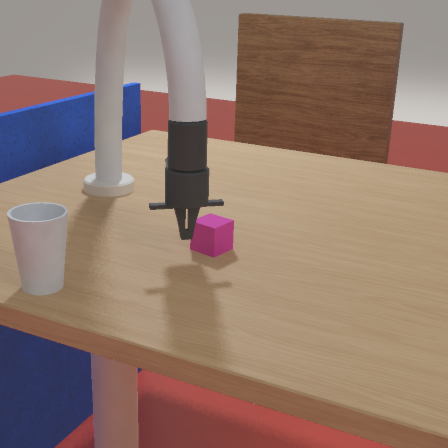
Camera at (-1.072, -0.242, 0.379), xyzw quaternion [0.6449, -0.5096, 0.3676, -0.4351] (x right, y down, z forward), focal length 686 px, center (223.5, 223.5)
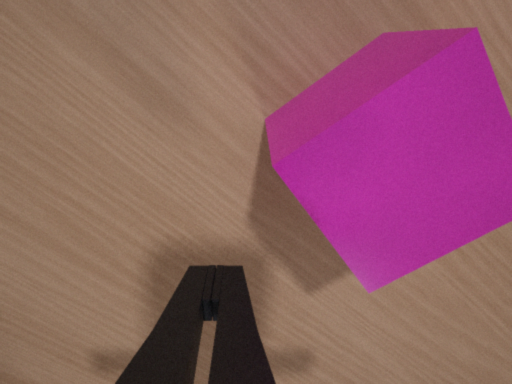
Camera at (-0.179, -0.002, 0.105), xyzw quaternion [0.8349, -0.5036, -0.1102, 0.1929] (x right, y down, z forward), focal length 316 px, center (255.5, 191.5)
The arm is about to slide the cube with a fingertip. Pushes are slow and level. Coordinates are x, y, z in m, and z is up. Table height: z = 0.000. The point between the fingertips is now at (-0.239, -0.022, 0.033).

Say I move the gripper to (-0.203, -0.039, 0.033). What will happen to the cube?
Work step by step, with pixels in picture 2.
The push goes from (216, 274) to (333, 203).
In picture 2, it goes mostly right.
The center of mass is at (376, 153). Projected to the push's height, it's at (392, 167).
The push's line passes through the center of mass.
Pushing right, through the center of mass, slides it with almost no turn.
Answer: It slides along with almost no turn.
